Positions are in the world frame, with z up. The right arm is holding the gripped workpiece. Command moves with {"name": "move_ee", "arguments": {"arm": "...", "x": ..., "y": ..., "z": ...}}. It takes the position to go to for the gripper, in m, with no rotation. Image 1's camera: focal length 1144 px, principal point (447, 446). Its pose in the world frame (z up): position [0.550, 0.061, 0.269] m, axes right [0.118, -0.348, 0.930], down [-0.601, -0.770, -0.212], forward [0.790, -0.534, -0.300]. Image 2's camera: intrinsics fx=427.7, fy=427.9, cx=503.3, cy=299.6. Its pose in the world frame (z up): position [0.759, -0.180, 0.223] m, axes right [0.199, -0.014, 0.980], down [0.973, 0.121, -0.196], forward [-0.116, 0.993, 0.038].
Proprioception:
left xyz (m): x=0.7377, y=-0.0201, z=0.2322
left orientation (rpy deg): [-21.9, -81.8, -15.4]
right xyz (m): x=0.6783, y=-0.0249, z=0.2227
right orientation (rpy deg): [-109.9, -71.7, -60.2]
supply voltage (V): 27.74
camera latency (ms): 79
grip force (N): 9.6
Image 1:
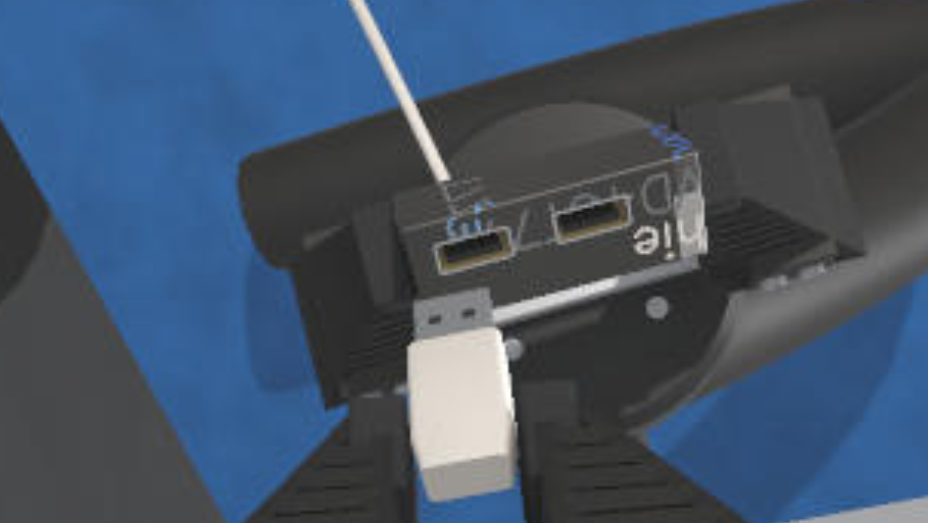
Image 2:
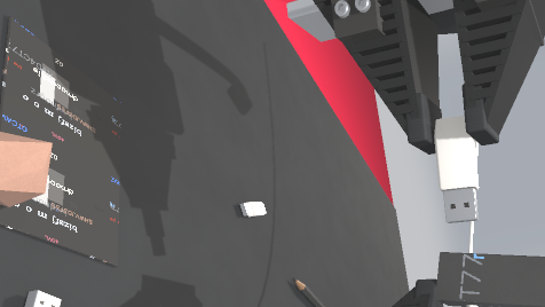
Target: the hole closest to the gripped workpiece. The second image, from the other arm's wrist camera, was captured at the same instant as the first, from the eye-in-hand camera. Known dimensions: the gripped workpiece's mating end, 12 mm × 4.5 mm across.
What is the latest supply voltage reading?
27.74 V
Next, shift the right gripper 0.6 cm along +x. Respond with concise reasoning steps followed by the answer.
Now at x=0.6783, y=-0.0249, z=0.2227
Move by x=0.0060, y=0.0000, z=0.0000
x: 0.6783 + 0.0060 = 0.6843
y: -0.0249 + 0.0000 = -0.0249
z: 0.2227 + 0.0000 = 0.2227
So: {"name": "move_ee", "arguments": {"arm": "right", "x": 0.6843, "y": -0.0249, "z": 0.2227}}
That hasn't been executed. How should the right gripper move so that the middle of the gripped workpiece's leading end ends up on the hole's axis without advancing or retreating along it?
{"name": "move_ee", "arguments": {"arm": "right", "x": 0.6800, "y": -0.0241, "z": 0.2289}}
